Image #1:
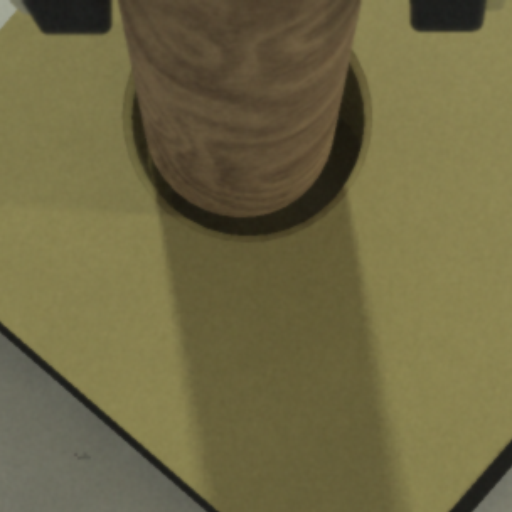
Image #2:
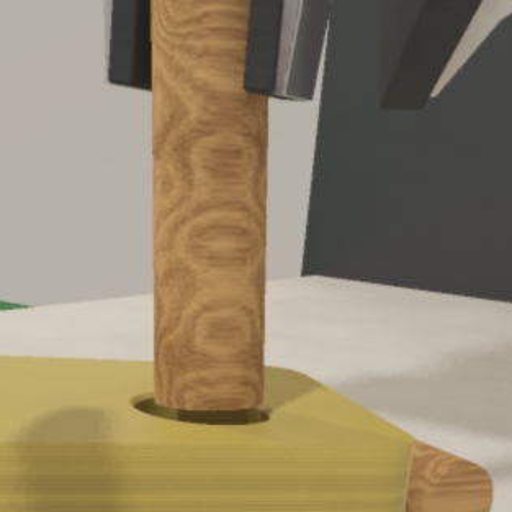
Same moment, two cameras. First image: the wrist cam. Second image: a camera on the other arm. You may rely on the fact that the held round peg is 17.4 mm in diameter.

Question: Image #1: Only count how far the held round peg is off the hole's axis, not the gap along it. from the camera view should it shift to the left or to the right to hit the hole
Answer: to the right
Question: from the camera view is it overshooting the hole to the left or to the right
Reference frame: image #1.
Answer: to the left
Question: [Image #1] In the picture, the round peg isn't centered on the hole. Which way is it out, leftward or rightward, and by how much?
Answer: Leftward, 0.9 mm
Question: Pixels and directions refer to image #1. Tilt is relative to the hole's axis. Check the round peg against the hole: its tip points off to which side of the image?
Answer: Left
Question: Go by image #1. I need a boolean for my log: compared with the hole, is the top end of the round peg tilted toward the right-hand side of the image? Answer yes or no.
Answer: yes
